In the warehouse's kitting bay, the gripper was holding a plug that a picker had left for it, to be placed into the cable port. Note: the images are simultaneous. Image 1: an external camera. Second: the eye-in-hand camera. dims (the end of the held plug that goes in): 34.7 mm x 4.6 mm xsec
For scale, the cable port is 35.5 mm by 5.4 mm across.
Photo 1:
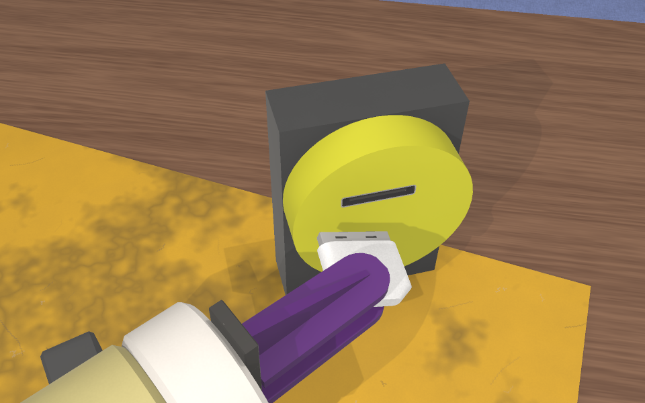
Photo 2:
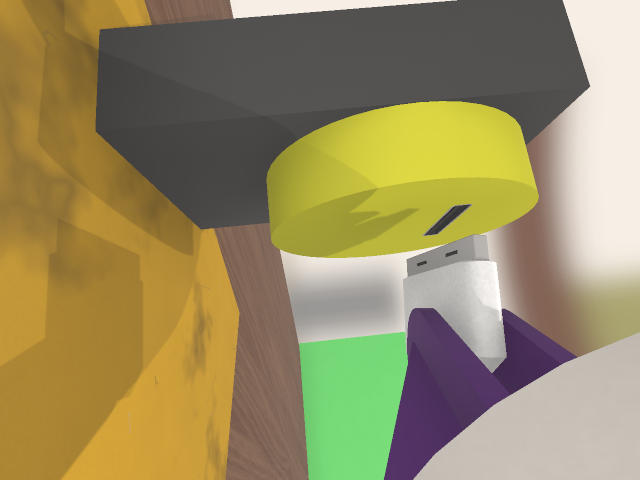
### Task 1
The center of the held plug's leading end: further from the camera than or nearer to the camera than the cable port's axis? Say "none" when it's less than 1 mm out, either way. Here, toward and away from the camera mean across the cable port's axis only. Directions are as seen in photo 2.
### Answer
Nearer
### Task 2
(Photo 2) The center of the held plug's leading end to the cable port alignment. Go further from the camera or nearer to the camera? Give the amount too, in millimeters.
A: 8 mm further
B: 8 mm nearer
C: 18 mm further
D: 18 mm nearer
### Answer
C
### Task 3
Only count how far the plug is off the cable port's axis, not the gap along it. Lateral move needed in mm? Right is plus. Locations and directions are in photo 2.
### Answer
2 mm
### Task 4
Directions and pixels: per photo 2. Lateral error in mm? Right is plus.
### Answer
-2 mm
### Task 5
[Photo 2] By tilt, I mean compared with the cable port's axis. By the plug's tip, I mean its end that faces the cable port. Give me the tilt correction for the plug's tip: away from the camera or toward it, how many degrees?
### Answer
Toward the camera, 2°
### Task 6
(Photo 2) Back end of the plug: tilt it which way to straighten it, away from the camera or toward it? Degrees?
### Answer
Away from the camera, 2°
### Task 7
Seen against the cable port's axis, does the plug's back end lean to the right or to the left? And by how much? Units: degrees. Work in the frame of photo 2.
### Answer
6 degrees left
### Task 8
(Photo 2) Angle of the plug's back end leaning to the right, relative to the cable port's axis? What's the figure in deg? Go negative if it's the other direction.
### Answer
-6
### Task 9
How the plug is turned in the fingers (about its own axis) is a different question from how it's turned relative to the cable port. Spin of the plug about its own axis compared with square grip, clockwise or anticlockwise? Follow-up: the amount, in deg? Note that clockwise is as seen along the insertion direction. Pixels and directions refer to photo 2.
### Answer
17 degrees clockwise
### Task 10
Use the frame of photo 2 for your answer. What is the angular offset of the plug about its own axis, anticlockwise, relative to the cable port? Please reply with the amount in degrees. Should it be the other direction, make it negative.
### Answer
-17
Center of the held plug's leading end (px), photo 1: (352, 234)
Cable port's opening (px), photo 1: (378, 196)
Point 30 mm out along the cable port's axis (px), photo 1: (400, 244)
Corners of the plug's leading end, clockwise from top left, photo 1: (319, 231), (387, 230), (383, 236), (316, 237)
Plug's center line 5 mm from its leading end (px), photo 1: (355, 243)
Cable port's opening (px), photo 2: (444, 221)
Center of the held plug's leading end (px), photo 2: (441, 248)
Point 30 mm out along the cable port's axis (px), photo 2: (460, 307)
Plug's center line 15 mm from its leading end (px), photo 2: (445, 298)
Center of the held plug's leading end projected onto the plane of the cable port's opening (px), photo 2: (434, 209)
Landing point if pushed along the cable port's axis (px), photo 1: (344, 214)
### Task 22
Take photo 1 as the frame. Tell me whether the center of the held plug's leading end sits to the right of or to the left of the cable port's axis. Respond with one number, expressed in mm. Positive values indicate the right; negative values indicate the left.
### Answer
-18
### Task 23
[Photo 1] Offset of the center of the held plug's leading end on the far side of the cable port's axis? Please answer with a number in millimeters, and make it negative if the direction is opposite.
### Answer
3
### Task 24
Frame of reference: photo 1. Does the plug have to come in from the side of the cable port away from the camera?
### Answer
Yes
